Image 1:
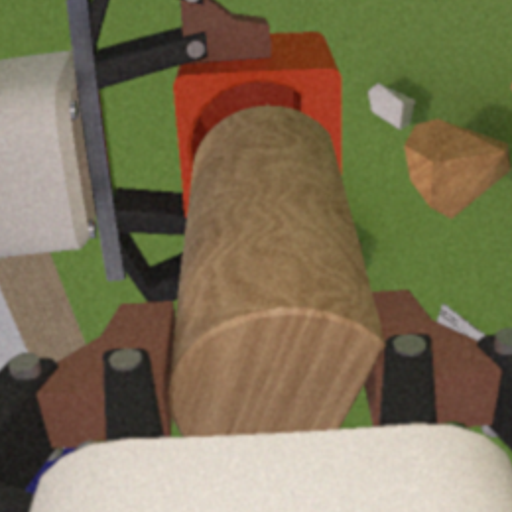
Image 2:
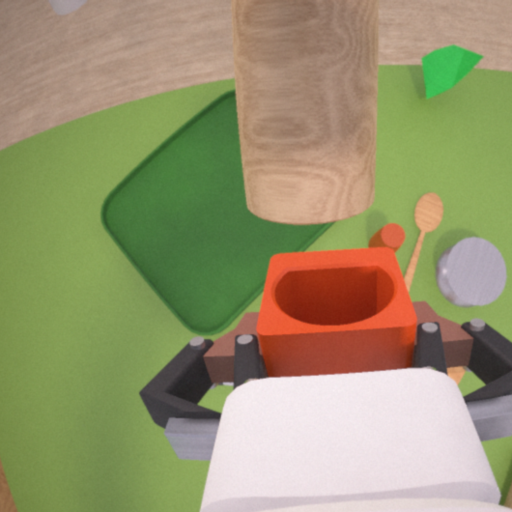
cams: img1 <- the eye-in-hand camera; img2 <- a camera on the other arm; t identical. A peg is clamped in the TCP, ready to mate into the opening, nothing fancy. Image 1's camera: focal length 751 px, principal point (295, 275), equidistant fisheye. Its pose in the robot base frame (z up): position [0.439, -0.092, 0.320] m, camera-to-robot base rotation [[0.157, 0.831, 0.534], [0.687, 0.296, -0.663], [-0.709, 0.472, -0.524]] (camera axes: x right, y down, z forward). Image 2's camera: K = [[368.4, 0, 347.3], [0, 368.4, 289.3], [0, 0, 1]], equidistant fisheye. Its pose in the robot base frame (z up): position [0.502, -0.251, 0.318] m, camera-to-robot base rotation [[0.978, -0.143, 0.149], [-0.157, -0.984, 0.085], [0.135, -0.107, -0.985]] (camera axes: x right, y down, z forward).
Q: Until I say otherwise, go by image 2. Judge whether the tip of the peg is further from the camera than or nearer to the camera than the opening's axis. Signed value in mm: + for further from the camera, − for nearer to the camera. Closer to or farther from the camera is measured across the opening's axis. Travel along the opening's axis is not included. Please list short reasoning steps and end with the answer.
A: Image 2: leading end at (310, 199), opening at (334, 284)
Image 1: leading end at (268, 174), opening at (260, 149)
Let g be the gap along the axis, d the offset away from image 2's camera, and s the offset to the right in image 2
s ≈ -4.9 mm
In image 2 it looks 23.4 mm out along the axis: 0.83 g + 0.56 d + 0.01 s = 23.4
In image 1 it looks 1.4 mm across the axis (right is positive): 1.0 d + 0.01 s = 1.4
Solving: g = 27.3 mm, d = 1.4 mm
Answer: 1.4
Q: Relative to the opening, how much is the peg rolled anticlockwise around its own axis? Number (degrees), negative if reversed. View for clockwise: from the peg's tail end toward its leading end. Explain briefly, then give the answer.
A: Across its leading end, its midline runs from (257, 194) to (369, 205)
Matched to the opening, that would run from (250, 202) to (371, 197)
So it's rolled about 21° clockwise
Answer: -21
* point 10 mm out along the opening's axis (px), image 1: (261, 164)
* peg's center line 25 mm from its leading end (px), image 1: (272, 230)
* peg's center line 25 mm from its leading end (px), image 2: (307, 107)
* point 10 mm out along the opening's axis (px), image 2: (332, 255)
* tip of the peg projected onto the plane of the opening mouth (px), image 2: (317, 282)
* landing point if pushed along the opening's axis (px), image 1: (264, 131)
